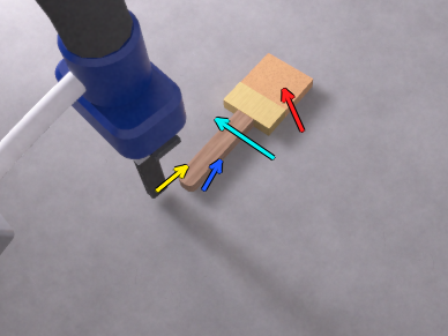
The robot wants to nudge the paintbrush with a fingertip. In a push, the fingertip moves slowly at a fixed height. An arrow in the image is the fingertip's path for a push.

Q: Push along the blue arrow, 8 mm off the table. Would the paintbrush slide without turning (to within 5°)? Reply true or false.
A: true
